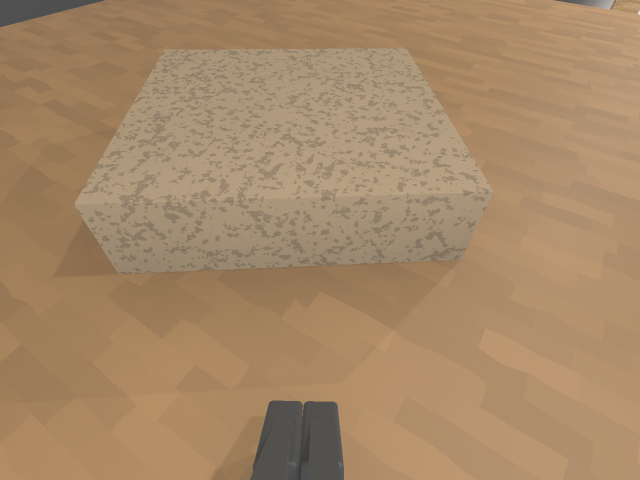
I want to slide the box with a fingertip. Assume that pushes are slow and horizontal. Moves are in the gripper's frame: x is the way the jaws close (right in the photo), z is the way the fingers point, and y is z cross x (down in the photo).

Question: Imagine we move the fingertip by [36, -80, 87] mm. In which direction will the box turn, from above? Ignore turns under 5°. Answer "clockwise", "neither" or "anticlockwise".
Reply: anticlockwise

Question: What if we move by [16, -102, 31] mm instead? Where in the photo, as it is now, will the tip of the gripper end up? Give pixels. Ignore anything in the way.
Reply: [354, 103]

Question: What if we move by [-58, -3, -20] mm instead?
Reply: [59, 456]
